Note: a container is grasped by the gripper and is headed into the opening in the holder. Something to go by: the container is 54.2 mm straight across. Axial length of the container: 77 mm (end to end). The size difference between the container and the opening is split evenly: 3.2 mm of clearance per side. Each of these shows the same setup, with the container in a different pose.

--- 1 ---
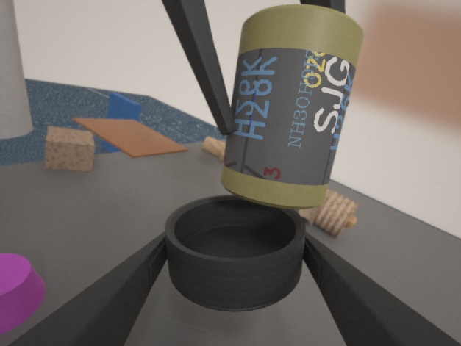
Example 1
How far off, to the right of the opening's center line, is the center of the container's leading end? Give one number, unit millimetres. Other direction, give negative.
18

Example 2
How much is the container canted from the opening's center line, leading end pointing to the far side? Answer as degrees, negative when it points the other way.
-4.8

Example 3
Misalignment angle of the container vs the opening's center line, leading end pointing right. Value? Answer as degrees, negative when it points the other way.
-8.1
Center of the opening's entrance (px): (235, 218)

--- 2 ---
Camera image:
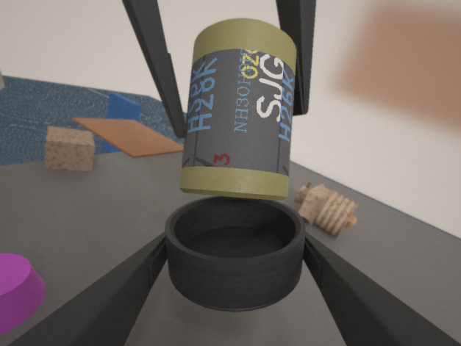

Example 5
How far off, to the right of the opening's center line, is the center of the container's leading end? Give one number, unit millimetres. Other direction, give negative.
-1

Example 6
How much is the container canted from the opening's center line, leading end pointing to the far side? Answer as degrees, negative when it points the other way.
-21.1

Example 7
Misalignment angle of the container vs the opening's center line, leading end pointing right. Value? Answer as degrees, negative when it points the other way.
-4.7
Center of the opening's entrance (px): (235, 218)

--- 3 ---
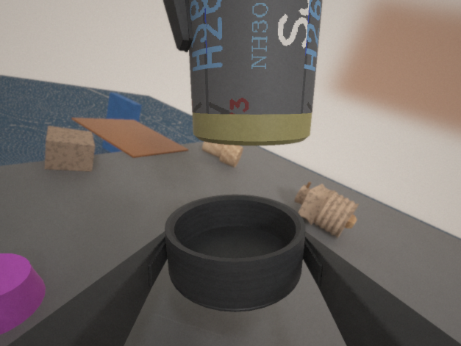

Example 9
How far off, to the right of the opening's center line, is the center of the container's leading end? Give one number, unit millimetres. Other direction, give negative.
7

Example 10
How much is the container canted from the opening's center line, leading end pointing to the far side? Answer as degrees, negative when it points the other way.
0.5

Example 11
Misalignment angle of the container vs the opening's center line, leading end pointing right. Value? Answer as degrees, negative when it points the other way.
0.0
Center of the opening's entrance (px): (235, 218)

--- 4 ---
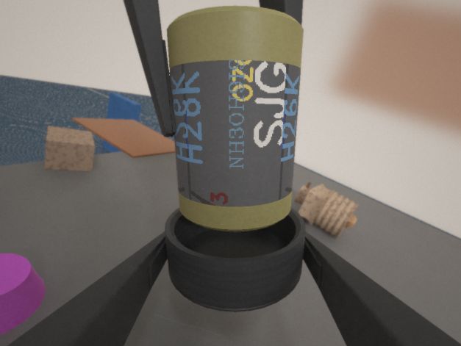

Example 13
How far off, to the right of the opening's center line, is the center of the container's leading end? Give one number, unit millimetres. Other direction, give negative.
0

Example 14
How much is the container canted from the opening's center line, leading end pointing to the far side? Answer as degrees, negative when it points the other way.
0.0

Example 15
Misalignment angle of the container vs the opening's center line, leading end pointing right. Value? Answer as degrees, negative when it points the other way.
0.0
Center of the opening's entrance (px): (235, 218)

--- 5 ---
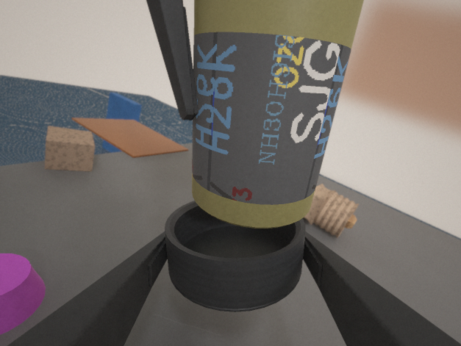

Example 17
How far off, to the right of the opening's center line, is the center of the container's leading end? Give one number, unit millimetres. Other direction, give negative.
7

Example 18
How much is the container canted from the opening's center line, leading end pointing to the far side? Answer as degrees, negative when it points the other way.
7.8

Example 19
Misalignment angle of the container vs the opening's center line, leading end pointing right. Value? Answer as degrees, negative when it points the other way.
-5.3
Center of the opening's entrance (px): (235, 218)

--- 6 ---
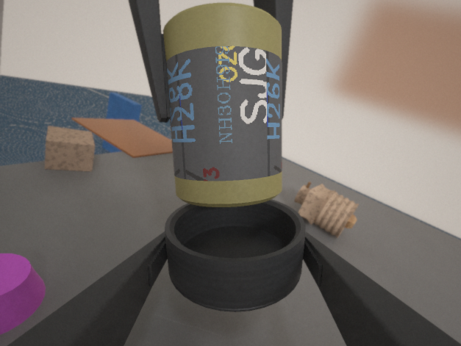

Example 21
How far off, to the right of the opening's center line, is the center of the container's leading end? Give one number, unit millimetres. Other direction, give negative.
-3

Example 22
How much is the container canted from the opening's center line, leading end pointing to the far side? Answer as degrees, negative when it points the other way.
-6.9

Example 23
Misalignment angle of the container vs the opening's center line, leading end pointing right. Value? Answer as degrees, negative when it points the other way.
2.0
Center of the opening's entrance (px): (235, 218)

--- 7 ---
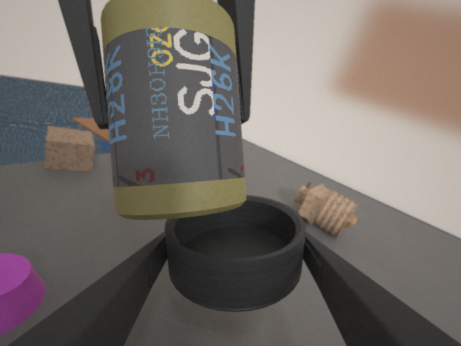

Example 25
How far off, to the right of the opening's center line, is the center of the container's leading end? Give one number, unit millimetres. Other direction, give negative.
-23

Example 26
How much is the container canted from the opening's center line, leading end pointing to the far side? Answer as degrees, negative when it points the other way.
-16.3

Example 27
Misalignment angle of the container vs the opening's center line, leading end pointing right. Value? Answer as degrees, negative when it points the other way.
2.4
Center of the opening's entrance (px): (235, 218)

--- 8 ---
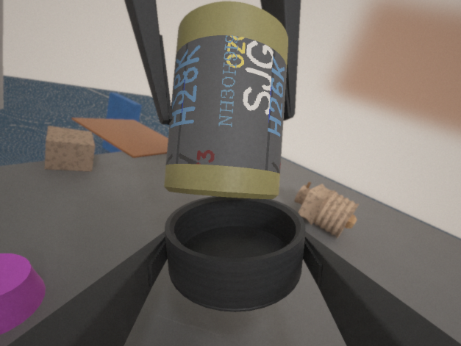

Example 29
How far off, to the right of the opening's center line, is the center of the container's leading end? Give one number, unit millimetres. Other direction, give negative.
-7

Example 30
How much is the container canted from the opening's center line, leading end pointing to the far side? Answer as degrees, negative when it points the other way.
-19.4

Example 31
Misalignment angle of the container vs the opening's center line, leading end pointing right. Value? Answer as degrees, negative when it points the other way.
-4.8
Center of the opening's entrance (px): (235, 218)
